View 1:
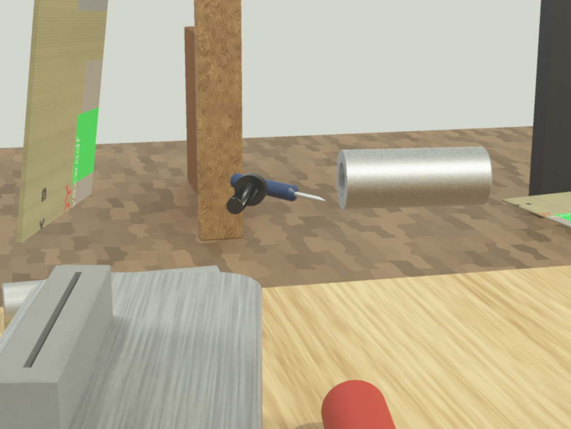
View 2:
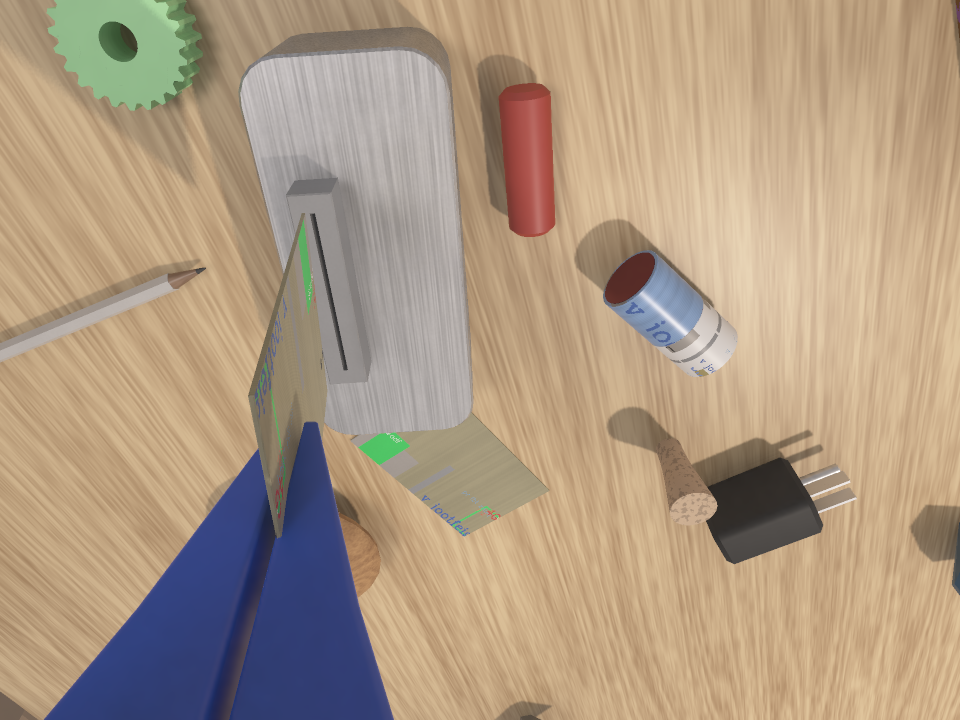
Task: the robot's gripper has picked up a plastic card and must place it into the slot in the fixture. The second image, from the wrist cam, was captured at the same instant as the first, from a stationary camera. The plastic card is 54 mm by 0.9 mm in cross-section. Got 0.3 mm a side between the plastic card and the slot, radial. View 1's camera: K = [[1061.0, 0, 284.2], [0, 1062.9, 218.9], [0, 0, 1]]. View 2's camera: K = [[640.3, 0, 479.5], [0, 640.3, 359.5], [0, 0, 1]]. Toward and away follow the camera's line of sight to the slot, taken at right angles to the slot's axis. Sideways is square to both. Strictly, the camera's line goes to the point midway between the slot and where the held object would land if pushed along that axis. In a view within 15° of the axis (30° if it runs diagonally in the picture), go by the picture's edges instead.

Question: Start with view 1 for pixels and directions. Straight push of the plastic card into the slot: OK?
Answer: Not yet. Swing the plastic card's rear end 7° left and 2° to the near side, pivoting on its tip. Turn it 4° counterclockwise, as seen from its rear end. Move the plastic card 1.5 mm left and 6.8 mm to the near side. Then guide it straight in.
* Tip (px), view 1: [58, 215]
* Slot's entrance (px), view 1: [56, 313]
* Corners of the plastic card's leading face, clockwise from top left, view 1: [18, 241], [85, 195], [89, 195], [23, 242]
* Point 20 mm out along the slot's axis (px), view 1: [50, 217]
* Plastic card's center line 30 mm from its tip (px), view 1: [70, 66]
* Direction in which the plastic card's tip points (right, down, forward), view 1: [-0.12, 0.97, 0.19]
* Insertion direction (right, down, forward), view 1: [0.00, 0.97, 0.26]
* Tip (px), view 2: [315, 308]
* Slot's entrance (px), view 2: [330, 298]
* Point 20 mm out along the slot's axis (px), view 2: [319, 332]
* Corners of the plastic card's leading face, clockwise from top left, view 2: [302, 218], [306, 218], [326, 386], [323, 386]
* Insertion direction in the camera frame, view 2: [-0.03, -0.57, 0.82]
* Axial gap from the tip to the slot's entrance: 18.4 mm
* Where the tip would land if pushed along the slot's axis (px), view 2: [326, 277]
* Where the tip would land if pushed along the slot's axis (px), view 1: [63, 302]

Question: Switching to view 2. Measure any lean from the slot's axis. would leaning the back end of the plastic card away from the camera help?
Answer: yes

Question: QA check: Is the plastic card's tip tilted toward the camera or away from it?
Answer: The tip is tilted 6° away from the camera.
